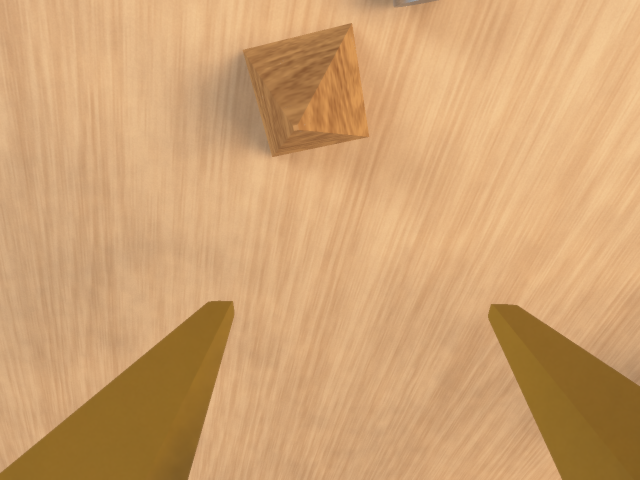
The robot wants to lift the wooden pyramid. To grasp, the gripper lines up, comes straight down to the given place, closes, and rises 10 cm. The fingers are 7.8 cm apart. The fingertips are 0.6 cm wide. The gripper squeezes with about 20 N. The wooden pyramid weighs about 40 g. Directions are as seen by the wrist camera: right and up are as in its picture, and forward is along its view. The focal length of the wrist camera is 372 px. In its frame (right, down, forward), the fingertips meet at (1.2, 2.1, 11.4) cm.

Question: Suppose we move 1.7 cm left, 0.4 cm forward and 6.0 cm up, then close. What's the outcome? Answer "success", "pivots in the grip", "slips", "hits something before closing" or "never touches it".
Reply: success

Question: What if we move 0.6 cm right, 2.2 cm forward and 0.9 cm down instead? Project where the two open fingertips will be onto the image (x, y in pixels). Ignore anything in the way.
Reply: (263, 320) and (477, 323)

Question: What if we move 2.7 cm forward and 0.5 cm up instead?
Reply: (250, 280) and (457, 282)

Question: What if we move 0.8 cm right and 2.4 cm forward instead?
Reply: (271, 295) and (482, 297)
